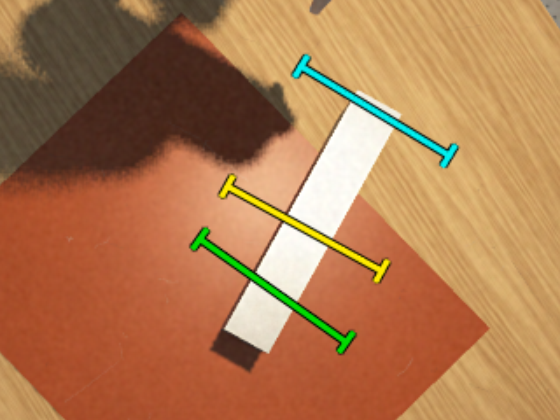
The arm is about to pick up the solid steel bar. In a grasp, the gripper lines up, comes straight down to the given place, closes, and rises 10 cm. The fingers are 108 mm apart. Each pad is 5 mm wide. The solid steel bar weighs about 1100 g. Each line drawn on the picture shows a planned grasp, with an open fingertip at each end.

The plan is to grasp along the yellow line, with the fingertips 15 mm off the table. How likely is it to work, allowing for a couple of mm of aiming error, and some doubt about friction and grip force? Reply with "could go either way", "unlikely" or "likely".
likely
